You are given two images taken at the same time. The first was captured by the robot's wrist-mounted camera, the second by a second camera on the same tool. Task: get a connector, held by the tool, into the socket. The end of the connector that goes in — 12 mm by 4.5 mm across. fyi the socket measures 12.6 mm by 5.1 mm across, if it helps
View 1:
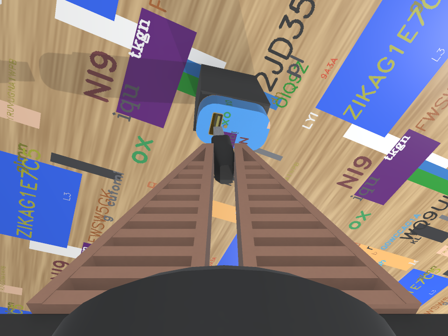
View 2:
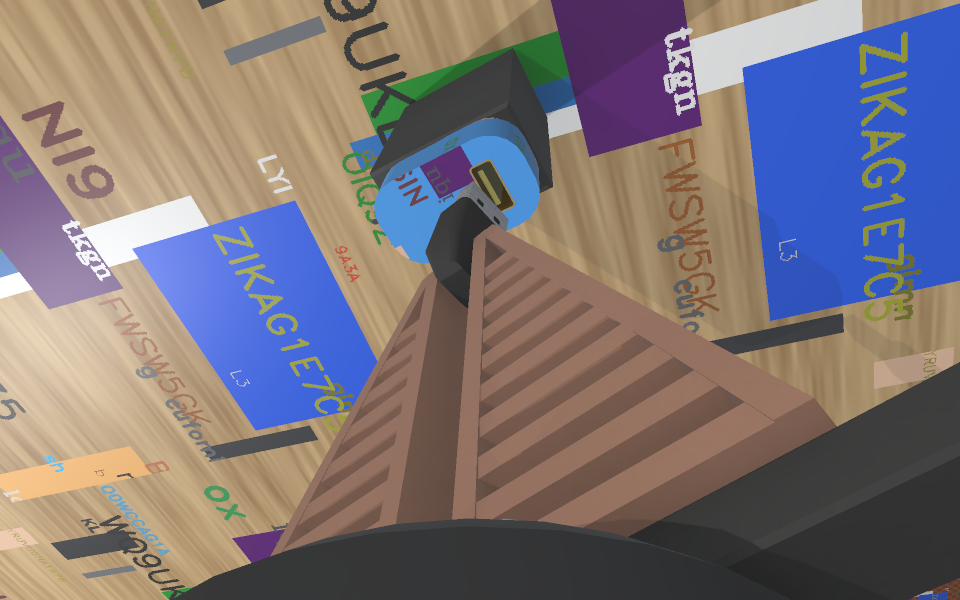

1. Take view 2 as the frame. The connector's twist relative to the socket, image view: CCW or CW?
CCW

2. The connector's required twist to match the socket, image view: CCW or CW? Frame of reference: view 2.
CW

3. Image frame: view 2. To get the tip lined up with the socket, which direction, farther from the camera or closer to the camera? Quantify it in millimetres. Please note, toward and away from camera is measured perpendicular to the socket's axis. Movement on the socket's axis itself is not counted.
Farther, 0.6 mm

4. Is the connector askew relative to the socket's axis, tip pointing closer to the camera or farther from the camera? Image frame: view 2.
Closer

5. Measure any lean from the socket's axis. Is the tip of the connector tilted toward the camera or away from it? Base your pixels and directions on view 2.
toward

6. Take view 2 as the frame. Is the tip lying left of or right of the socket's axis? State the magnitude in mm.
Left, 1.4 mm

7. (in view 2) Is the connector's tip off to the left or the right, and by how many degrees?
The right, 3.9°

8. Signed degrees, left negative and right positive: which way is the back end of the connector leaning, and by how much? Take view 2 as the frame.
-3.9°
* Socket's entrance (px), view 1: (215, 124)
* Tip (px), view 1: (217, 136)
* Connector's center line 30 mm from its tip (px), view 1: (225, 170)
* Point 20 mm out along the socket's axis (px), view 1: (217, 141)
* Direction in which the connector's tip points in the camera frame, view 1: [-0.13, -0.57, 0.81]
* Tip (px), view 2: (484, 205)
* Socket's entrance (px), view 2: (492, 187)
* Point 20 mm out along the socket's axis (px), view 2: (488, 224)
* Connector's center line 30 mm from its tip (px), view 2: (463, 277)
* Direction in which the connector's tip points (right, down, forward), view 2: [0.13, -0.56, 0.82]
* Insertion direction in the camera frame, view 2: [0.06, -0.54, 0.84]
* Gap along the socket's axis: 12.0 mm
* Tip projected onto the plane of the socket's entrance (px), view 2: (486, 184)
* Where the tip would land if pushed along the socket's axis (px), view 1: (216, 126)
